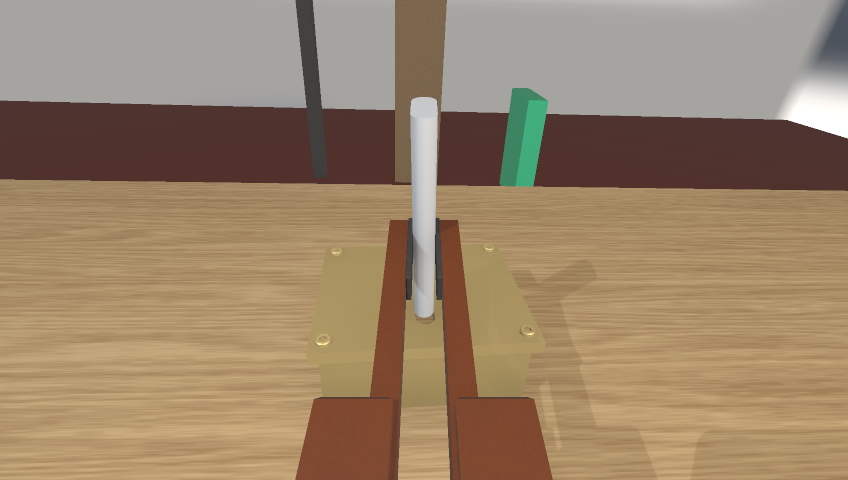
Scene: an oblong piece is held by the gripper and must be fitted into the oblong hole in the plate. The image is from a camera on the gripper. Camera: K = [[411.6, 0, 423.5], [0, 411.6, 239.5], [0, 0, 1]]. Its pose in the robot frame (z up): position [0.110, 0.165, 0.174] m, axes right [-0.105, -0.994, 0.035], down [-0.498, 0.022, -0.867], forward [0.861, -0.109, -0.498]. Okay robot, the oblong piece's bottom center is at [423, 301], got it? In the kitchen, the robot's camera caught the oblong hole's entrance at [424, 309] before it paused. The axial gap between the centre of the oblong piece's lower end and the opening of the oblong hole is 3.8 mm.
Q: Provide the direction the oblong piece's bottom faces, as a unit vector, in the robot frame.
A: [0.13, -0.05, -0.99]
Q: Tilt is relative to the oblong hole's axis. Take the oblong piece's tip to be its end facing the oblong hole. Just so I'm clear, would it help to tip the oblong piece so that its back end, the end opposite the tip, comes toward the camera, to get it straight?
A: No
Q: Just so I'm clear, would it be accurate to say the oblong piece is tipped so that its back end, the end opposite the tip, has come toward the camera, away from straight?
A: Yes
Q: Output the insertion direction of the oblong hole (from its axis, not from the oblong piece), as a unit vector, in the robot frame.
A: [0.00, 0.00, -1.00]
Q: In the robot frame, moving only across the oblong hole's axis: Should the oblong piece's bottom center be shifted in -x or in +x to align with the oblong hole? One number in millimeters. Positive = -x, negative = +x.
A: 0.8
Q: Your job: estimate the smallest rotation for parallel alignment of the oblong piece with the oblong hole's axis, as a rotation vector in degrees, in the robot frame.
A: [3, 8, 0]
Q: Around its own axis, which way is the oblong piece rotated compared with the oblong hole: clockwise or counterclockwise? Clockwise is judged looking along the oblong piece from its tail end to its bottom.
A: Clockwise
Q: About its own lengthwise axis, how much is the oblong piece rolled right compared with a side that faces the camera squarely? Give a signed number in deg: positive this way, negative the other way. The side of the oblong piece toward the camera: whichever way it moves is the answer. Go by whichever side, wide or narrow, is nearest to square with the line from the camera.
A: 0
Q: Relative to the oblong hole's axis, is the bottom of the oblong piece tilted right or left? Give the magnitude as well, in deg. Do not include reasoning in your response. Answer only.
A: Right, 2°
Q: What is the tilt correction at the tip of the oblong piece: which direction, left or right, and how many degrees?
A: Left, 2°
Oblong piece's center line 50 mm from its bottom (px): [423, 196]
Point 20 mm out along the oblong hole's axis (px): [425, 269]
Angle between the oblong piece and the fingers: 90°
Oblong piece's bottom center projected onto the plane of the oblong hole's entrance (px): [423, 308]
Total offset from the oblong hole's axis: 0.8 mm
